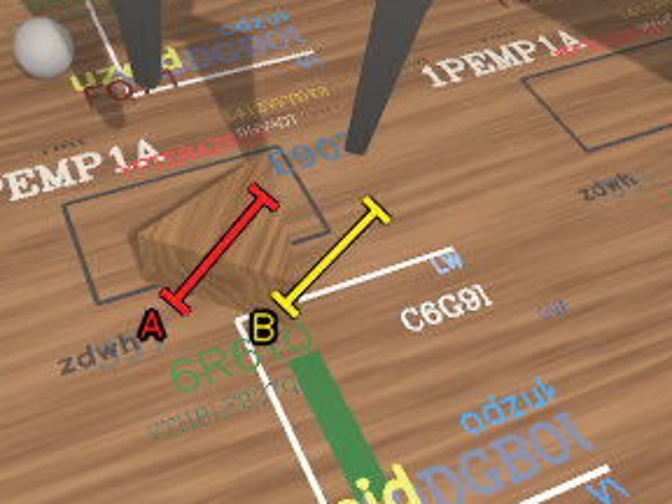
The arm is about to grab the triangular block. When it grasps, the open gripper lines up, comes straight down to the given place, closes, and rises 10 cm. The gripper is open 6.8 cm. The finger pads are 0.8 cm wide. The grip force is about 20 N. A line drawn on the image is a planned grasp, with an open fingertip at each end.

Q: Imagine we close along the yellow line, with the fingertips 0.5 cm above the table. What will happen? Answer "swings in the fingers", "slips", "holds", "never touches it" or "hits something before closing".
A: hits something before closing
